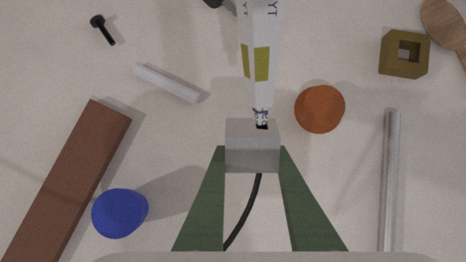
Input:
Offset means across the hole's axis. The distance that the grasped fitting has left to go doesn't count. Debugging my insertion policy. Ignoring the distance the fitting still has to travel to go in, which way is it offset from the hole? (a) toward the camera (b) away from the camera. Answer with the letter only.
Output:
a
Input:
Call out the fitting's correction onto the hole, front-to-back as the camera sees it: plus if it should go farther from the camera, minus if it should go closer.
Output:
+13.5 mm
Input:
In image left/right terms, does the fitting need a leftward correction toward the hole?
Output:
No
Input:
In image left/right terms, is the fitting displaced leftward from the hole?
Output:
Yes
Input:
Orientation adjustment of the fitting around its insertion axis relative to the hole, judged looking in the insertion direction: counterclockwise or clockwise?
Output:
clockwise
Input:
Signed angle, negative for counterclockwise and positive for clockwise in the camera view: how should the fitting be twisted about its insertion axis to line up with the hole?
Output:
20.2°
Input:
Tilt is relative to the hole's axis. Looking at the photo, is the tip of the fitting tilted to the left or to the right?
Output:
To the right.
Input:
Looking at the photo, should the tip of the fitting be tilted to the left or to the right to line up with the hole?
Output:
To the left.
